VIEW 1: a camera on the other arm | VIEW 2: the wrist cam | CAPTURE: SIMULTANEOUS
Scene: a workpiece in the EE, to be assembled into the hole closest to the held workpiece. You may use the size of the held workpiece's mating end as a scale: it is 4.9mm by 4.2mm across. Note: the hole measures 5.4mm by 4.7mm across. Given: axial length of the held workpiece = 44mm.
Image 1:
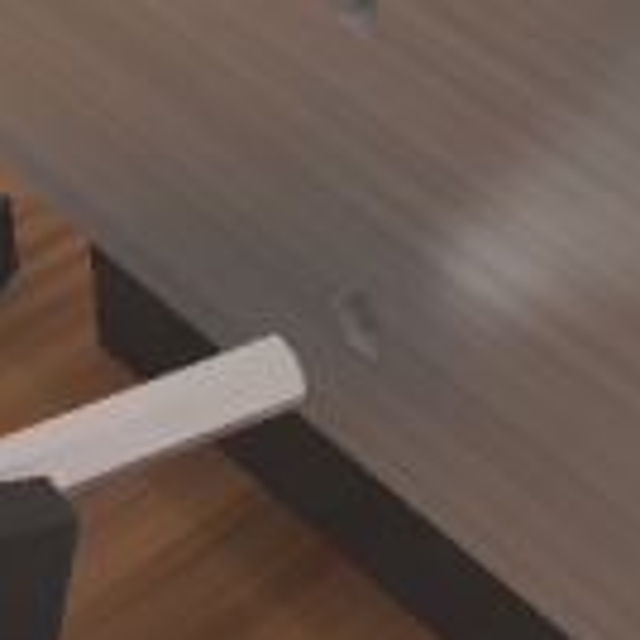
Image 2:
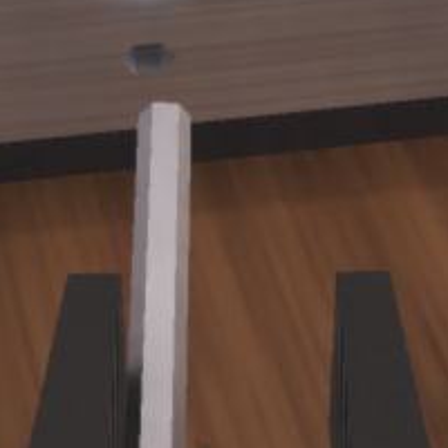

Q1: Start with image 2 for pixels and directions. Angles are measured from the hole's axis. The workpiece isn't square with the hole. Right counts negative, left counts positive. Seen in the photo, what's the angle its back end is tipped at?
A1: 7°

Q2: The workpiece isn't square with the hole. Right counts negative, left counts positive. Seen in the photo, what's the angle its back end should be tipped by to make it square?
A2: -7°

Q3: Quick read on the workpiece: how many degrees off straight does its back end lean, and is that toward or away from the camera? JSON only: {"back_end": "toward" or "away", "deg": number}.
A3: {"back_end": "away", "deg": 2}

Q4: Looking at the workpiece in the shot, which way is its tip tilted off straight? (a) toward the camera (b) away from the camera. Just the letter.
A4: a

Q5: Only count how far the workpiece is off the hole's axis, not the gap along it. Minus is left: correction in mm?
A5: -1 mm
